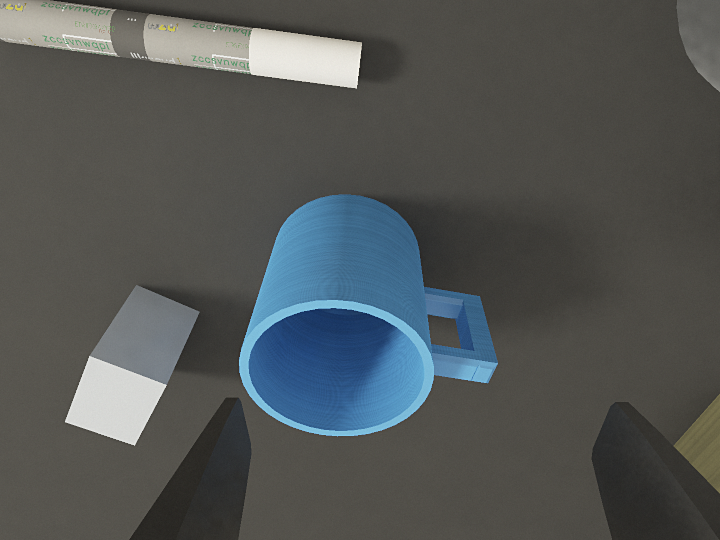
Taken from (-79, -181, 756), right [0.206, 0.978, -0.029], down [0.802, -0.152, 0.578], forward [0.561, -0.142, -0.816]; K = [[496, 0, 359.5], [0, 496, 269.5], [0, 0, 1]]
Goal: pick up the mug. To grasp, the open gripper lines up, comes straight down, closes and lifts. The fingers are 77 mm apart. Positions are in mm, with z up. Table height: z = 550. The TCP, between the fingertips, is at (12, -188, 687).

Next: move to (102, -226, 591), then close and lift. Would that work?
No
